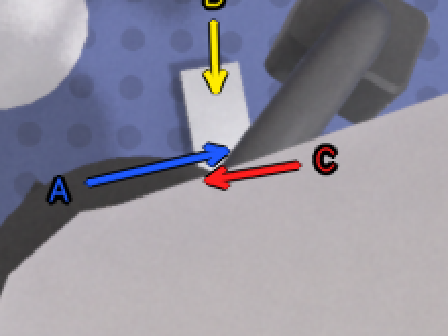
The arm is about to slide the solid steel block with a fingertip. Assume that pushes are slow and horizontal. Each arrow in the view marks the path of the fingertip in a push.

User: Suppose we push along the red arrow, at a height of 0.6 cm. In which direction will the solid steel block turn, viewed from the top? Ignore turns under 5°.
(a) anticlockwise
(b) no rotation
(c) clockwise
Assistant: c

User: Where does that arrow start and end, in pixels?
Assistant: From (297, 165) to (208, 180)
